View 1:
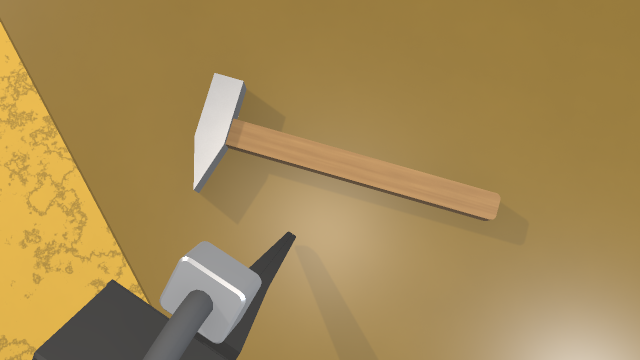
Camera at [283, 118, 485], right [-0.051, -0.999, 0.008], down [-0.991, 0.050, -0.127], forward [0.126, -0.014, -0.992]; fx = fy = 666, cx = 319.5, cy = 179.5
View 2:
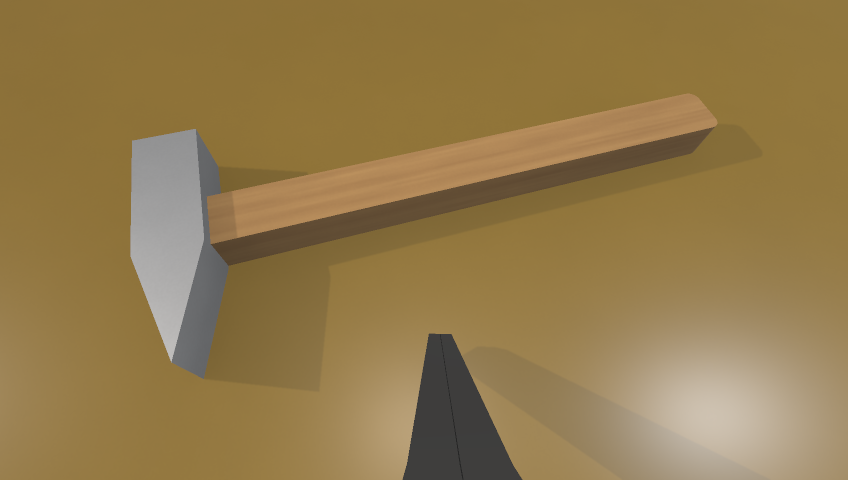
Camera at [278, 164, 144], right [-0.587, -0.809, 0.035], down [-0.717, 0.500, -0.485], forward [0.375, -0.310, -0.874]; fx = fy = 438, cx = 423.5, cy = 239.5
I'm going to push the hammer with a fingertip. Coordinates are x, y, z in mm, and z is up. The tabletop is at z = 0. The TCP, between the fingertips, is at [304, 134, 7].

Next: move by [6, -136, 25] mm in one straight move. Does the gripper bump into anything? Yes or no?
No

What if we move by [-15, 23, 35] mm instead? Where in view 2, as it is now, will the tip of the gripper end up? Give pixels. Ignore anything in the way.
[406, 417]

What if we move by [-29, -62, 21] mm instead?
[669, 281]
